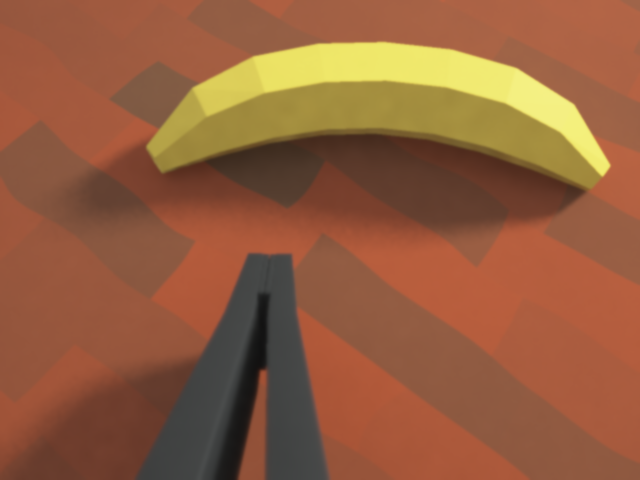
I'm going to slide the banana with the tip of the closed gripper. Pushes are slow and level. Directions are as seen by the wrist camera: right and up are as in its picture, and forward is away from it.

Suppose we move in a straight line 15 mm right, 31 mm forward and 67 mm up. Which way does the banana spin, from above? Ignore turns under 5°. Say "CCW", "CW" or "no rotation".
CW
